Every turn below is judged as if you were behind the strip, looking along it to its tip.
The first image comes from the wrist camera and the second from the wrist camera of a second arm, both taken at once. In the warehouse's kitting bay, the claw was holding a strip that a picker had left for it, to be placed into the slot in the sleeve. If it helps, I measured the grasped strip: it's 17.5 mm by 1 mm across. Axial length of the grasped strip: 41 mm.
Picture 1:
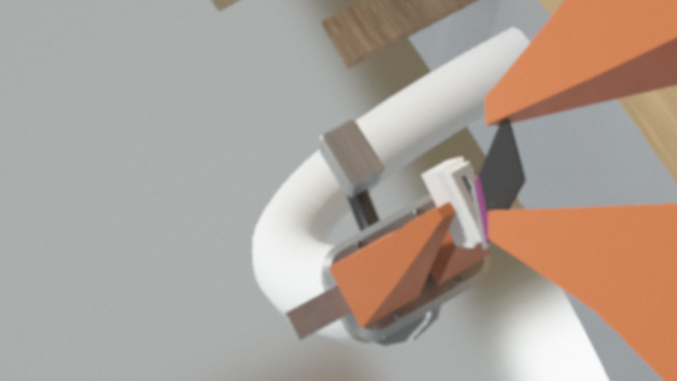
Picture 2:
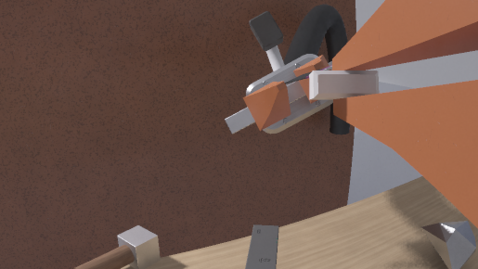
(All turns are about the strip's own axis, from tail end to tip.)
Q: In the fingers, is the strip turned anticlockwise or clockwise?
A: Anticlockwise

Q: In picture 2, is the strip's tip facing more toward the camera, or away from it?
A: Toward
